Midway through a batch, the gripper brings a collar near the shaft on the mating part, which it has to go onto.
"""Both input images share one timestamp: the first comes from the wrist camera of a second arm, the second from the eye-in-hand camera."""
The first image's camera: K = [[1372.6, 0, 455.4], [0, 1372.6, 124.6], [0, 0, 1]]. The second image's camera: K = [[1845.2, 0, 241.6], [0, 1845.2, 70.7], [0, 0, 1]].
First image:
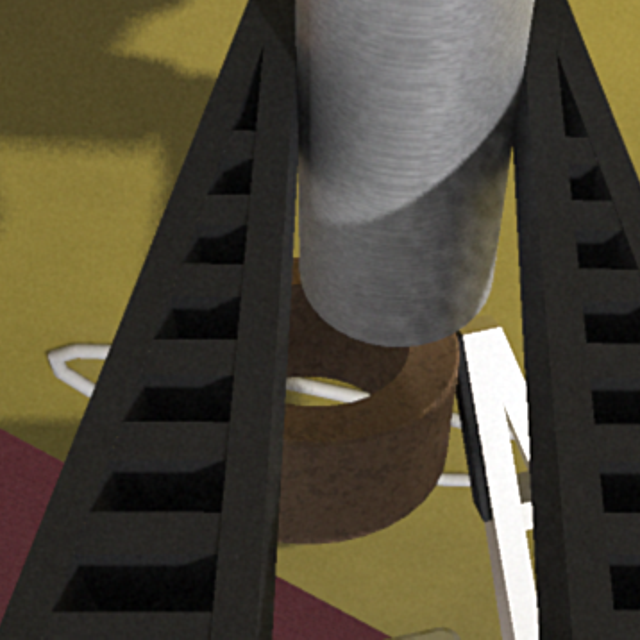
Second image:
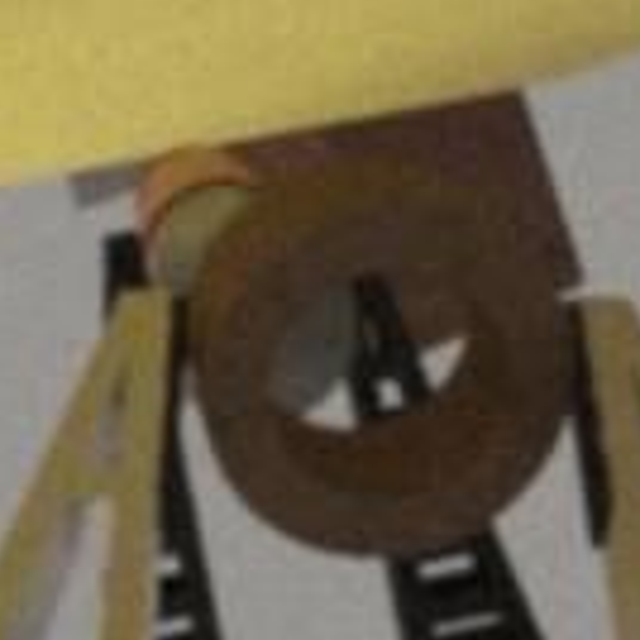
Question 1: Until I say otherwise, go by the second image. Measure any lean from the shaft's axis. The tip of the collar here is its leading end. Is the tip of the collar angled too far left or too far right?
Too far left
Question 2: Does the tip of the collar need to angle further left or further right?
Further right
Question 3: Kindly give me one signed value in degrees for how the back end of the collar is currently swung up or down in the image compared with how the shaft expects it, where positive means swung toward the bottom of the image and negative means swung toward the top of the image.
+15°
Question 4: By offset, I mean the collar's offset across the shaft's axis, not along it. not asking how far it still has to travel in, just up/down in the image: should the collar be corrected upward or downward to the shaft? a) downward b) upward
a
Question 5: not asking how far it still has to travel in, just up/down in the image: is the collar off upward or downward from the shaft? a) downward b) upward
b
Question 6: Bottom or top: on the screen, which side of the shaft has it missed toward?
top
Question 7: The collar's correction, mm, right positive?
-8 mm
